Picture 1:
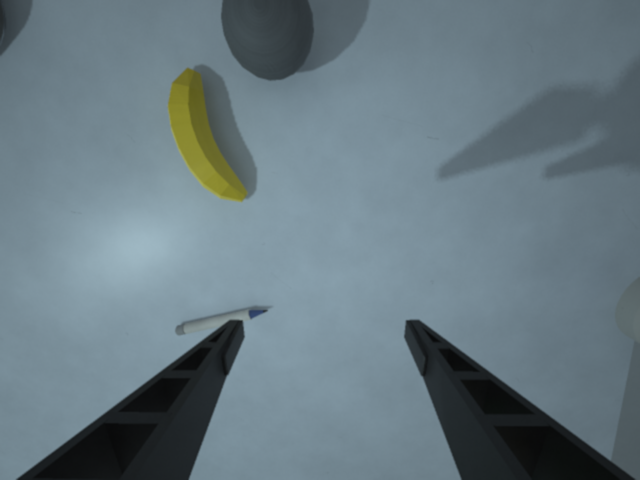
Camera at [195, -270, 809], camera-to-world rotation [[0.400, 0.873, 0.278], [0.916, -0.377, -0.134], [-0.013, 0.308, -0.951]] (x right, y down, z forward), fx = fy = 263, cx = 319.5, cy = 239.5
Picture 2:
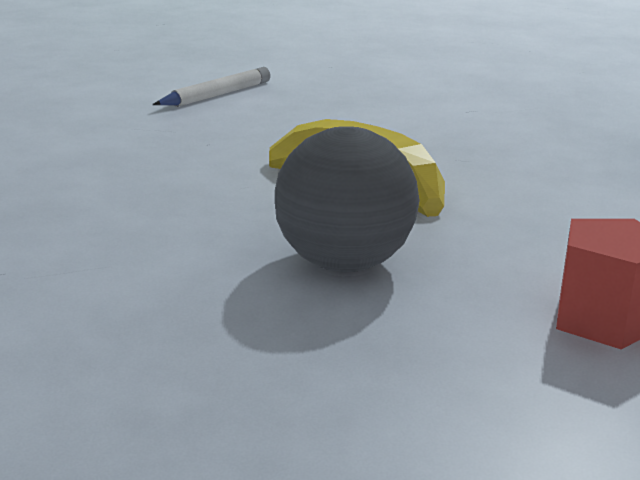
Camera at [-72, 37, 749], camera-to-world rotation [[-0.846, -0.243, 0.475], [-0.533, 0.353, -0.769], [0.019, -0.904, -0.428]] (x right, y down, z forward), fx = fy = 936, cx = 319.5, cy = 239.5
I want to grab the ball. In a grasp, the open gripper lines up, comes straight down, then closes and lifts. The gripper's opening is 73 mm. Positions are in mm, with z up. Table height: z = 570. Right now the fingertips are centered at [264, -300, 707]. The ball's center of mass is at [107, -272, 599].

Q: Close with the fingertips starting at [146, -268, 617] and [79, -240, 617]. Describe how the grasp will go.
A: It slips out of the fingers as they lift.
